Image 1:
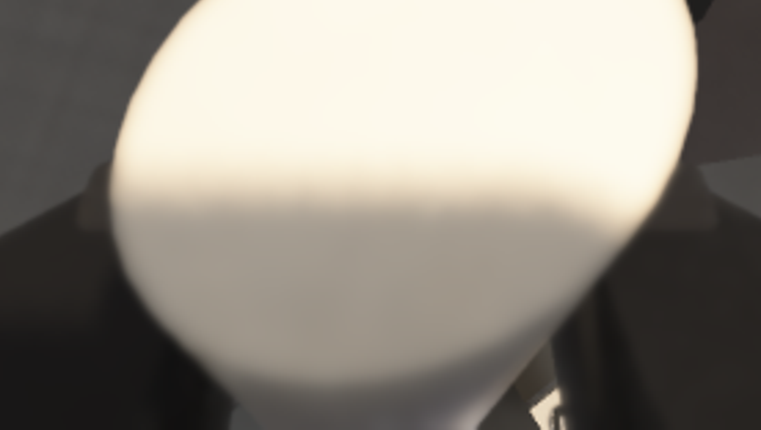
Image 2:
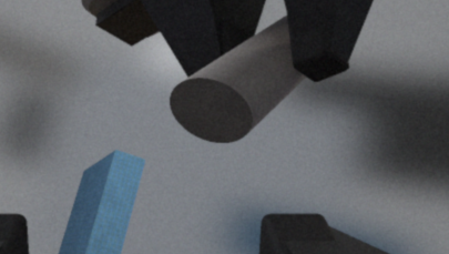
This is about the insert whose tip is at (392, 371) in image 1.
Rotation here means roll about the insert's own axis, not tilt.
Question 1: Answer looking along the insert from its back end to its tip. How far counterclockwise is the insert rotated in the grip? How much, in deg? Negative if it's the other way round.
31

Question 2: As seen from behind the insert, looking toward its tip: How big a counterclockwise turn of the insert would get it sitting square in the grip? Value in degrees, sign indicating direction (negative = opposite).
-31
